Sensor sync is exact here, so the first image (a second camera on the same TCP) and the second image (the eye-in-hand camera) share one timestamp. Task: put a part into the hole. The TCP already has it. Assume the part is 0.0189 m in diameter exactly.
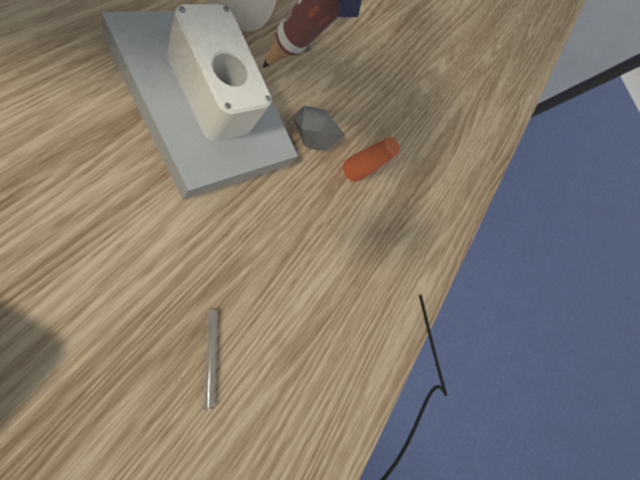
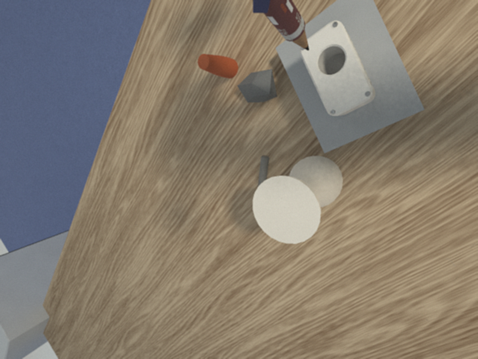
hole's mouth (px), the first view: (231, 68)
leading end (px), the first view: (263, 66)
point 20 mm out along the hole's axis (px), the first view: (239, 50)
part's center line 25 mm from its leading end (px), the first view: (279, 50)
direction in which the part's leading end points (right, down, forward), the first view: [-0.53, -0.02, 0.85]
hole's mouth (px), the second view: (331, 60)
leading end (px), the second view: (308, 49)
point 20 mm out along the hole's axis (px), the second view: (326, 56)
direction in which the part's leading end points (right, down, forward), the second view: [0.53, -0.03, 0.85]
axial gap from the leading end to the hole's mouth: 22.8 mm
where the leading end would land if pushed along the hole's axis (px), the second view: (314, 54)
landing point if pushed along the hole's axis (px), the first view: (252, 85)

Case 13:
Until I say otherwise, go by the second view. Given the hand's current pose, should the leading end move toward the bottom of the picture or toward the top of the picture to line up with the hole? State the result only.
down

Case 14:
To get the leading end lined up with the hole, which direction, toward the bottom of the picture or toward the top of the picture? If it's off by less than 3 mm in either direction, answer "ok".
down

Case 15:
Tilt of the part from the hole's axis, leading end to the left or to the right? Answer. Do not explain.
right

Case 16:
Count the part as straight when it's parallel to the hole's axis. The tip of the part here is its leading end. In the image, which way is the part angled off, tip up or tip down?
Tip down

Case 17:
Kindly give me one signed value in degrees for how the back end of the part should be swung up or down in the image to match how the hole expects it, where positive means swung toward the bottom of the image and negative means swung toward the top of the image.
+12°

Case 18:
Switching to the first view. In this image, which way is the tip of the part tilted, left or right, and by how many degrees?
Left, 6 degrees

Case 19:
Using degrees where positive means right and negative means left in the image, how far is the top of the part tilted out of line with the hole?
6°
